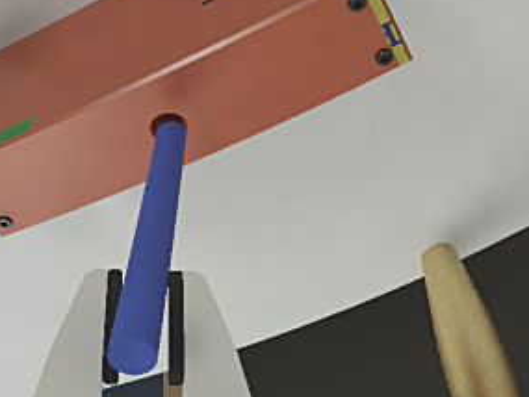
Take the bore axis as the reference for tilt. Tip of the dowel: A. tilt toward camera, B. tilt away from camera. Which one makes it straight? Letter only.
A
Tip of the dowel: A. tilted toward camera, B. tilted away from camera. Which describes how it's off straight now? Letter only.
B
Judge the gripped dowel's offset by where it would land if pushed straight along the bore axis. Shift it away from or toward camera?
Away
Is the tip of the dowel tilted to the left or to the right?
The tip is tilted to the right.
